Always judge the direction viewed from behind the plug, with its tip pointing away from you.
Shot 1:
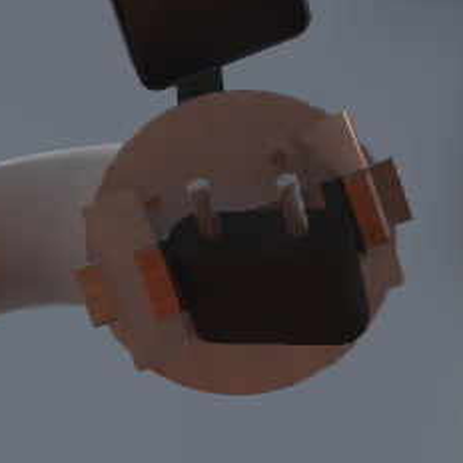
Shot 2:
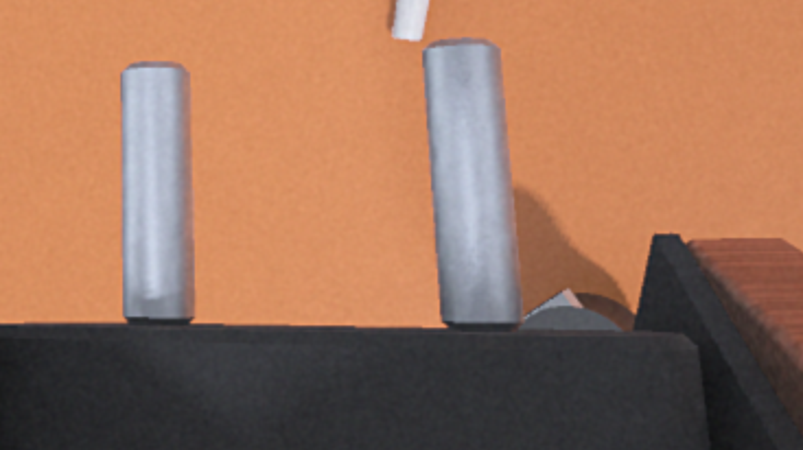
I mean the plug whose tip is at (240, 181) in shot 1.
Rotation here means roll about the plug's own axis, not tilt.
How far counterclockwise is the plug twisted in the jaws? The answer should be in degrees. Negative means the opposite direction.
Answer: 27
